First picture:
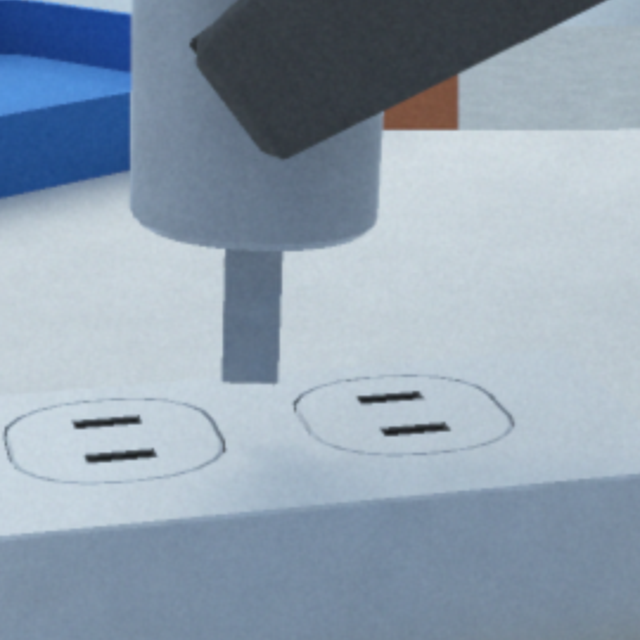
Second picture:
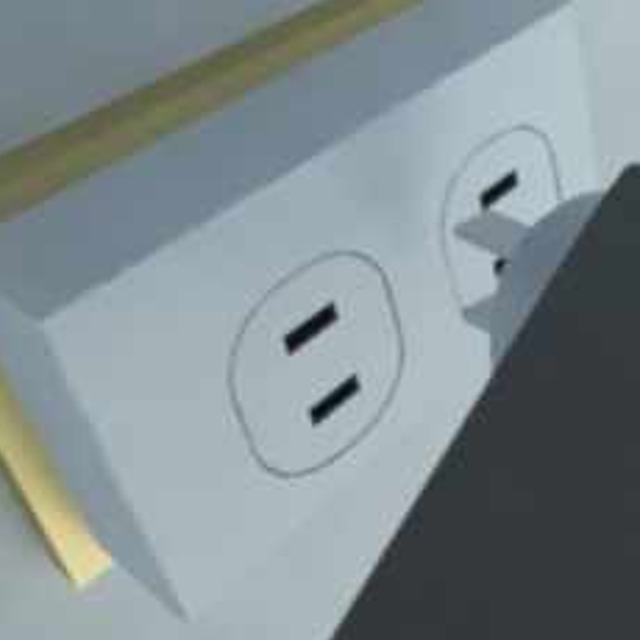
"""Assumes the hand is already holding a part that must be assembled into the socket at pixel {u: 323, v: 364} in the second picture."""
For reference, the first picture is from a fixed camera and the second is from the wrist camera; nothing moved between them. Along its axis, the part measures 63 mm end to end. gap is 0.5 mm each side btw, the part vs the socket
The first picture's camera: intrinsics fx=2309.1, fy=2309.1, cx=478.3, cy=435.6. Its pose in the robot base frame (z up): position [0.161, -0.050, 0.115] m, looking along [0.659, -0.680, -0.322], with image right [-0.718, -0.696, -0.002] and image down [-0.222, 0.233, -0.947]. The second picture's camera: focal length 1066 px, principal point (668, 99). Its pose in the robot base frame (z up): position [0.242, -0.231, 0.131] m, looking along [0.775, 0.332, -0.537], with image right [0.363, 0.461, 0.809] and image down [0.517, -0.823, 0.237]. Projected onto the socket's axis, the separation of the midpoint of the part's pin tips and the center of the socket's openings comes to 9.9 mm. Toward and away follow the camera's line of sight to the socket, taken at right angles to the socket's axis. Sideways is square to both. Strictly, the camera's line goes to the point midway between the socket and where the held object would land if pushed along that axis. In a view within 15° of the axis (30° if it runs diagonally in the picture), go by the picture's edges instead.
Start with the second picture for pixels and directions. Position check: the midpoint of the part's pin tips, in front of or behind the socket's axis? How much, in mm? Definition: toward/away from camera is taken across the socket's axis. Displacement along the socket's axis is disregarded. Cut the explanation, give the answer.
5 mm behind
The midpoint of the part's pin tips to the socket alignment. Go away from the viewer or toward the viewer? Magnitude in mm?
5 mm toward
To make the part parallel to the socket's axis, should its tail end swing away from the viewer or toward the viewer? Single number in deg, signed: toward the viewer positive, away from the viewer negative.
-4
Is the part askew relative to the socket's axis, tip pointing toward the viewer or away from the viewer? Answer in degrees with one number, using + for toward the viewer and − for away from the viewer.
-4
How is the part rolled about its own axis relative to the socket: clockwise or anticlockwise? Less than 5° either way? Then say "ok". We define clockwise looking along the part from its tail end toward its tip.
Clockwise
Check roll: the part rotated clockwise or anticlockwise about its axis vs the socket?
Clockwise
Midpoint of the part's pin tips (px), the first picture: (249, 364)
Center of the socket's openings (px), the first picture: (402, 413)
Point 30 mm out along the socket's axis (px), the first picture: (399, 168)
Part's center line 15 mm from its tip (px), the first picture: (253, 237)
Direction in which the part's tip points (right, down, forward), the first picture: [-0.06, 0.93, 0.35]
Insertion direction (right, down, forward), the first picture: [0.00, 0.95, 0.32]
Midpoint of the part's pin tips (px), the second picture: (474, 263)
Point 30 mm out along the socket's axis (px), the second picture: (488, 461)
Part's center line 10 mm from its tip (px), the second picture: (525, 288)
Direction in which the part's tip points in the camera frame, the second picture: [-0.77, -0.22, 0.60]
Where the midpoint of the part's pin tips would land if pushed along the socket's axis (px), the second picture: (423, 241)
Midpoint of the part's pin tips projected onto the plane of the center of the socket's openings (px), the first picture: (252, 445)
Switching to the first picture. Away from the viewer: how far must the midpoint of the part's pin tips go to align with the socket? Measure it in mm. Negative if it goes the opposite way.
+11
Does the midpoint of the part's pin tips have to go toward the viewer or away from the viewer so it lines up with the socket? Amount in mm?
11 mm away
